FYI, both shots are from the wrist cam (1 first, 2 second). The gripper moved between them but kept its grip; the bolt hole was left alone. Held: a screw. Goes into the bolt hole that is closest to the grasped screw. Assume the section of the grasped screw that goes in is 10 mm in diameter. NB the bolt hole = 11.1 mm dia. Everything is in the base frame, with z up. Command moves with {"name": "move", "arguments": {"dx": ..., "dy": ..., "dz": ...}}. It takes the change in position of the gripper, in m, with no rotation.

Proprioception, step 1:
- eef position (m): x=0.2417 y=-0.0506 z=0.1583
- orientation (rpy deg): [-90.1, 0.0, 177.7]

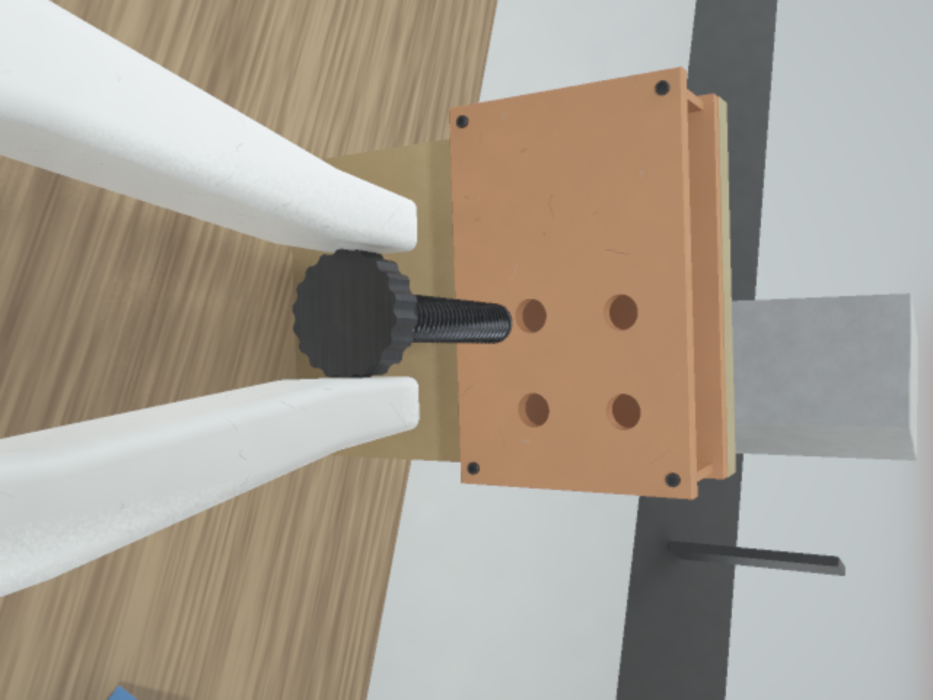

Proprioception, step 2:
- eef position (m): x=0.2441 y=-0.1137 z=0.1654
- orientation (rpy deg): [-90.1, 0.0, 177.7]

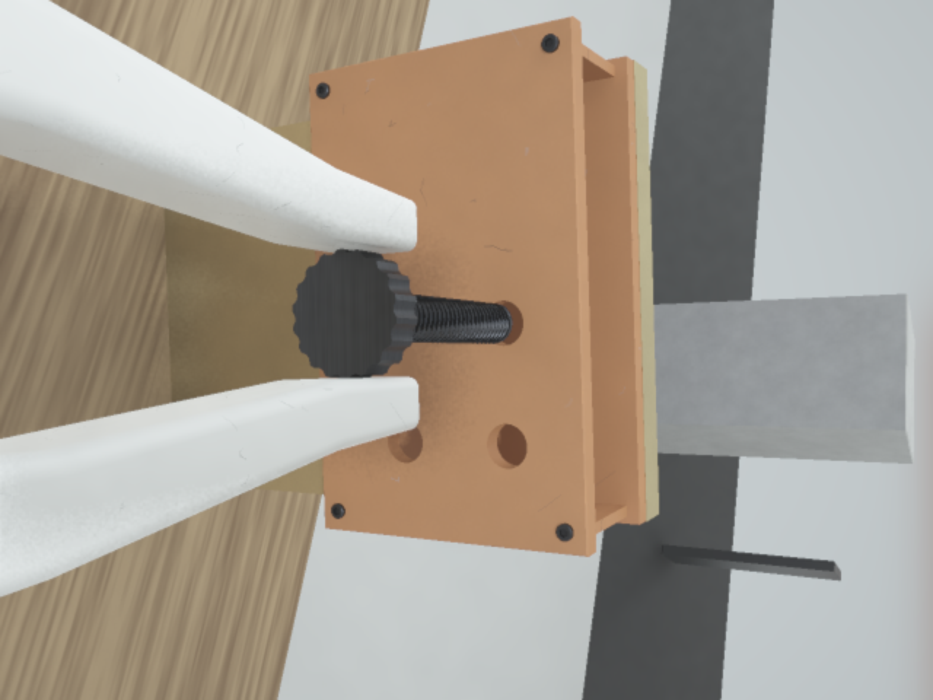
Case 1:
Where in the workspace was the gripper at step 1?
x=0.2417 y=-0.0506 z=0.1583
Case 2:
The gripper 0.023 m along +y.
{"name": "move", "arguments": {"dx": 0.0000, "dy": 0.0230, "dz": 0.0000}}
